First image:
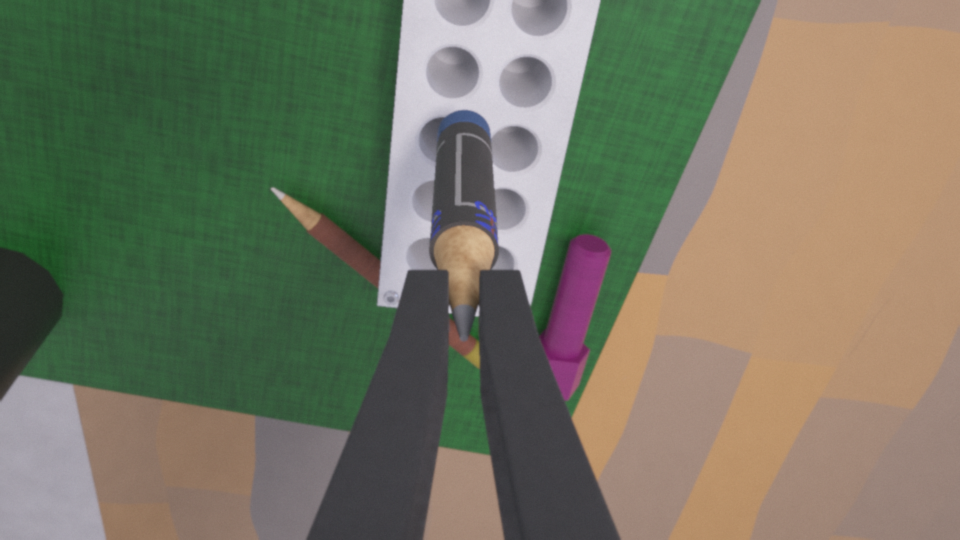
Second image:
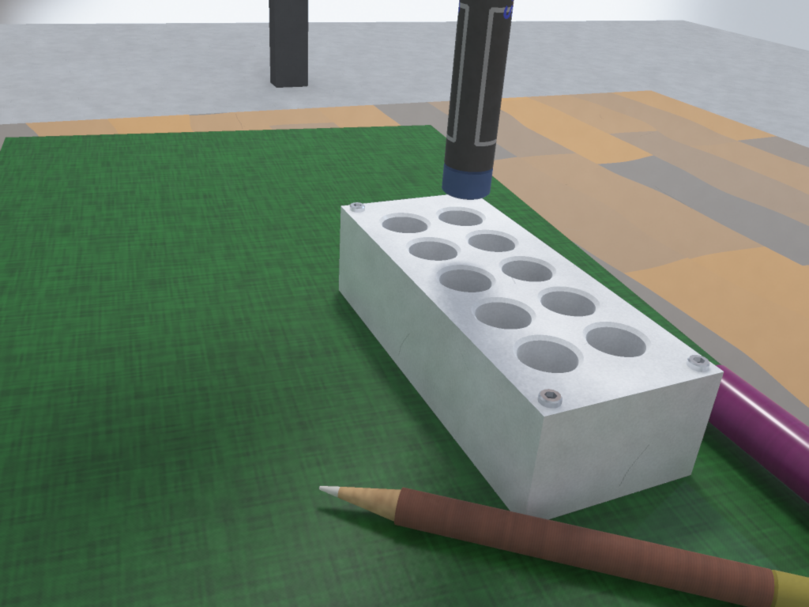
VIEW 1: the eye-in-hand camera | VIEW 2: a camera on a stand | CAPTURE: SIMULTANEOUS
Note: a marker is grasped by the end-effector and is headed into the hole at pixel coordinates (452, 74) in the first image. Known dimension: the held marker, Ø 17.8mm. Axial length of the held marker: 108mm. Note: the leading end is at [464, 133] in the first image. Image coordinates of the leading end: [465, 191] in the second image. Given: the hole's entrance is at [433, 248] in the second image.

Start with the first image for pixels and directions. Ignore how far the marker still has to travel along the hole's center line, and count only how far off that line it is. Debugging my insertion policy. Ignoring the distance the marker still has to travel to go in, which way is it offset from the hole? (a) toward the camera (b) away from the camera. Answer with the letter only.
b
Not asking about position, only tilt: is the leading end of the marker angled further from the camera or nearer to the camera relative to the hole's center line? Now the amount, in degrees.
0 degrees
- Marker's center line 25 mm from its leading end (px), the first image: [464, 166]
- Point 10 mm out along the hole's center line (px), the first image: [452, 84]
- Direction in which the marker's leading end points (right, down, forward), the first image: [0.00, -0.55, 0.84]
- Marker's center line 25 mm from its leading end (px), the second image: [472, 124]
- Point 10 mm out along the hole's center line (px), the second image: [435, 224]
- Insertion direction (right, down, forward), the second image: [-0.06, 0.87, 0.48]
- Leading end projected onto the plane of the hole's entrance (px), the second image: [458, 257]
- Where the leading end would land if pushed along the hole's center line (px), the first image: [464, 103]
